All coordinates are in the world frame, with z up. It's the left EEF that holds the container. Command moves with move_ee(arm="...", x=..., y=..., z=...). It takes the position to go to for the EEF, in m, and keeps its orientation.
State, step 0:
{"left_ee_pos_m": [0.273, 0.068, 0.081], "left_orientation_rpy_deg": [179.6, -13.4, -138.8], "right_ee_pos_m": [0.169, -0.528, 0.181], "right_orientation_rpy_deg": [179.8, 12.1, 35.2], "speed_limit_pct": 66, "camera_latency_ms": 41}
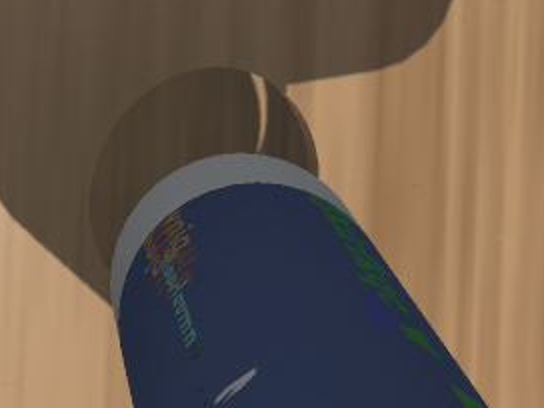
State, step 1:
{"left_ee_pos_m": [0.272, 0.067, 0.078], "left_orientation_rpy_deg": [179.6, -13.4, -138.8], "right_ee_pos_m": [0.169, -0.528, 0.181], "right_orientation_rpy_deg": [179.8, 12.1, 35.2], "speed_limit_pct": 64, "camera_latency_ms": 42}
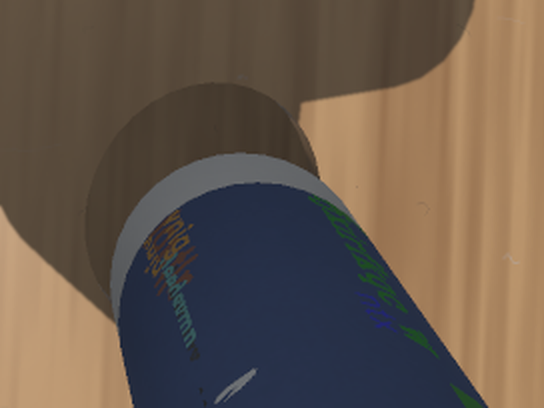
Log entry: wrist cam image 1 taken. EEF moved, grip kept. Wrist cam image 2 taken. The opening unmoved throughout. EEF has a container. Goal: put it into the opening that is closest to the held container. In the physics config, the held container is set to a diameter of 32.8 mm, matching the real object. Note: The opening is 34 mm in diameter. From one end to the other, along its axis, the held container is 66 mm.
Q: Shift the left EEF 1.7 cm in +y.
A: move_ee(arm="left", x=0.272, y=0.084, z=0.078)
